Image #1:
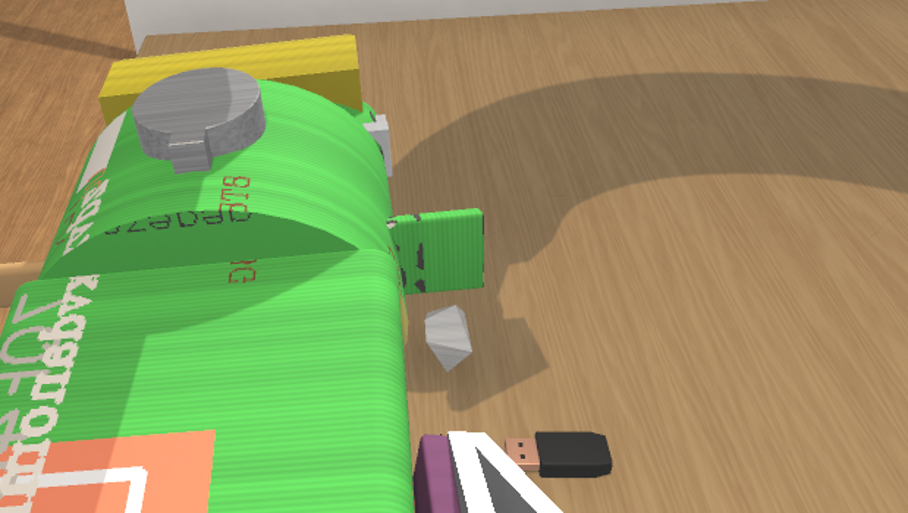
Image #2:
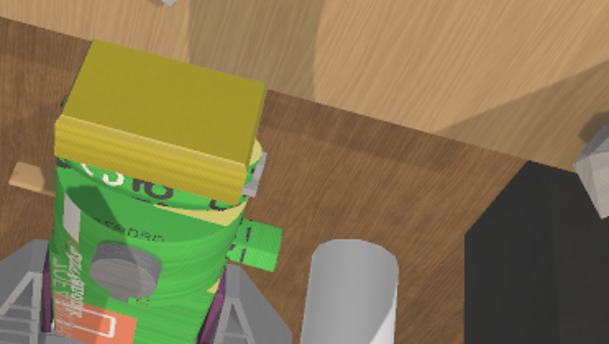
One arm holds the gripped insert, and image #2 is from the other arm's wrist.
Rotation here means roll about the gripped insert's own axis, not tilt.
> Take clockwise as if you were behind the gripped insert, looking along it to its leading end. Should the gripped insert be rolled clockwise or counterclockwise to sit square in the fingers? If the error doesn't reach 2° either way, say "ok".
Clockwise

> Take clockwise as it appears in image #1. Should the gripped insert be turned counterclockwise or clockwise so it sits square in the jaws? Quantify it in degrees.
10° clockwise
